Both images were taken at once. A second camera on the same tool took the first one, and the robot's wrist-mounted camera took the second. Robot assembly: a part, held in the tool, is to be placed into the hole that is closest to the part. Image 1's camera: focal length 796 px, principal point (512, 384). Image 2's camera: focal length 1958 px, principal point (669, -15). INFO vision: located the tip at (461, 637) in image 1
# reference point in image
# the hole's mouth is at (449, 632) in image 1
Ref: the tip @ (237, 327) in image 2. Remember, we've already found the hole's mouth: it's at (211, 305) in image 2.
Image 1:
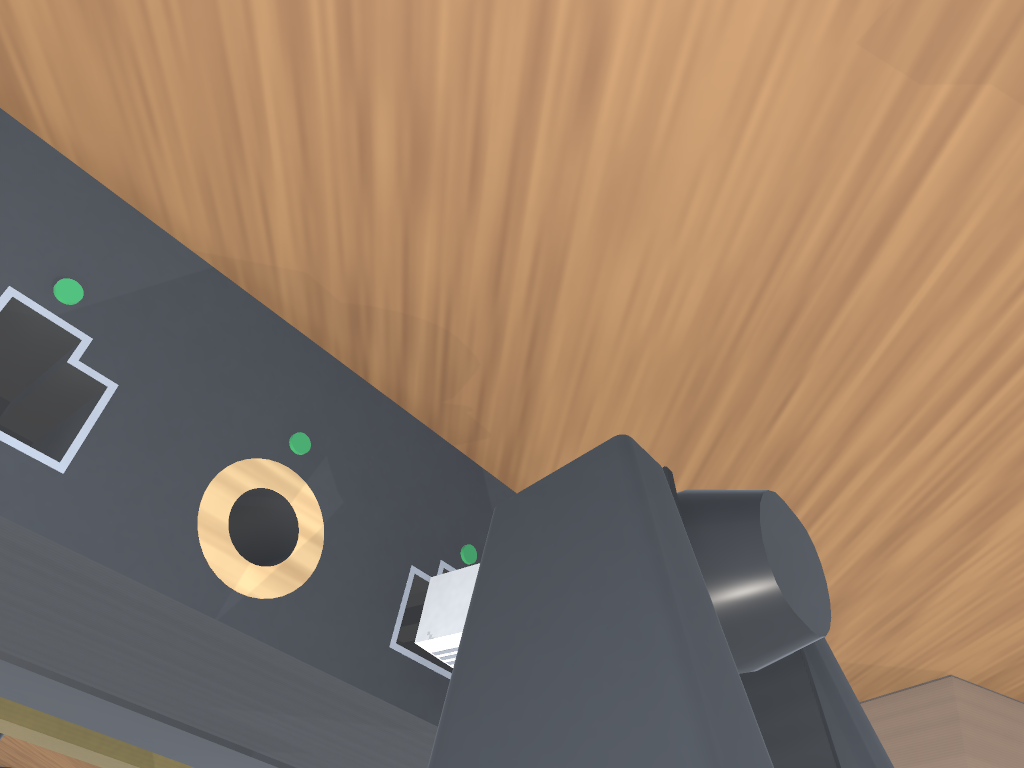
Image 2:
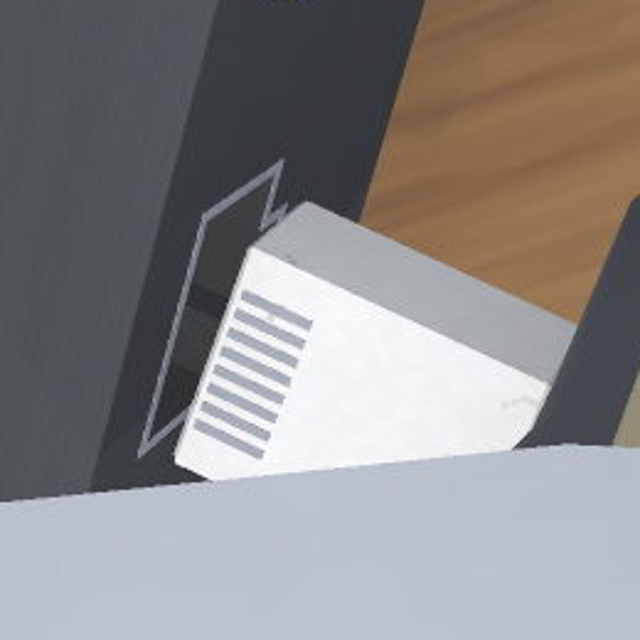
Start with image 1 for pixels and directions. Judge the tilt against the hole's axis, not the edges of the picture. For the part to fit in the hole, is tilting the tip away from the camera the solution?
Yes
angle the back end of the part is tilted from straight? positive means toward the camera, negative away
-5°
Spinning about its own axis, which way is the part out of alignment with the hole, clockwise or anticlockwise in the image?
It's out clockwise.
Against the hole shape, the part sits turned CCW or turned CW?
CW
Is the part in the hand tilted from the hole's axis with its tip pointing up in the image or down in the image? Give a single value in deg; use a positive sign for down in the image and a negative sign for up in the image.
+1
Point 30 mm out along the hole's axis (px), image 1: (725, 577)
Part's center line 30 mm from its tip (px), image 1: (757, 571)
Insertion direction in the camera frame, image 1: [-0.73, 0.32, 0.60]
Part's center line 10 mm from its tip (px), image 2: (428, 417)
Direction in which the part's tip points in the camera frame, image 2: [-0.91, -0.40, 0.09]
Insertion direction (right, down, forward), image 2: [-0.92, -0.36, 0.16]
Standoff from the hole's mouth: 1.8 mm
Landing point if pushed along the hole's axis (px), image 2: (204, 312)
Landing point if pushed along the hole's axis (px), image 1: (448, 640)
